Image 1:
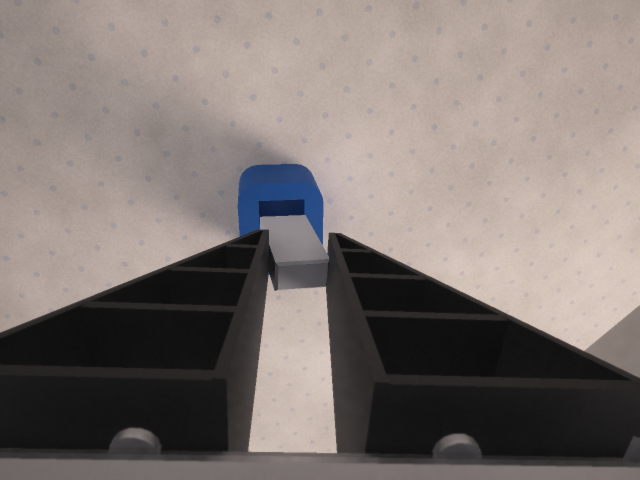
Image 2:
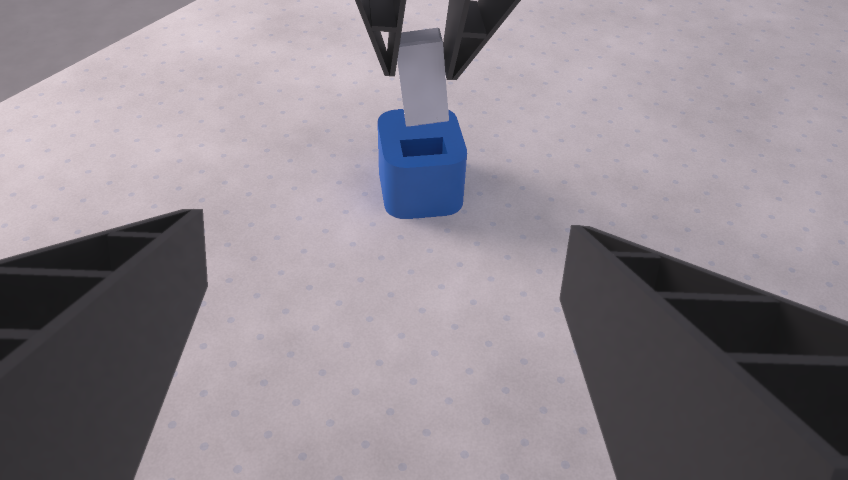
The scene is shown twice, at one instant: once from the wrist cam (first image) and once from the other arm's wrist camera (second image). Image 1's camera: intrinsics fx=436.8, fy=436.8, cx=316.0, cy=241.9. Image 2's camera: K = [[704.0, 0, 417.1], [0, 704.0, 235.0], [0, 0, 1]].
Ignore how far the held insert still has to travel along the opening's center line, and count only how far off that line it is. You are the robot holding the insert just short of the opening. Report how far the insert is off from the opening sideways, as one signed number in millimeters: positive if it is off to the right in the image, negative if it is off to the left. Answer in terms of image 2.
+0.8 mm

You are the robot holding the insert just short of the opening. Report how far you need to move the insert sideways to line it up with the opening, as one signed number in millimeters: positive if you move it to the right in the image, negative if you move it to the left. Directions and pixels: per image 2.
-0.8 mm

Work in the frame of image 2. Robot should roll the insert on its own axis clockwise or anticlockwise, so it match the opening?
anticlockwise

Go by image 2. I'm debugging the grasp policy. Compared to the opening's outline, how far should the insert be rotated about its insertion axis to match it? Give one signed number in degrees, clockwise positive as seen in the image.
-3°

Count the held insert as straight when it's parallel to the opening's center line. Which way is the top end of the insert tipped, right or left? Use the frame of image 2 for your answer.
It's tipped left.
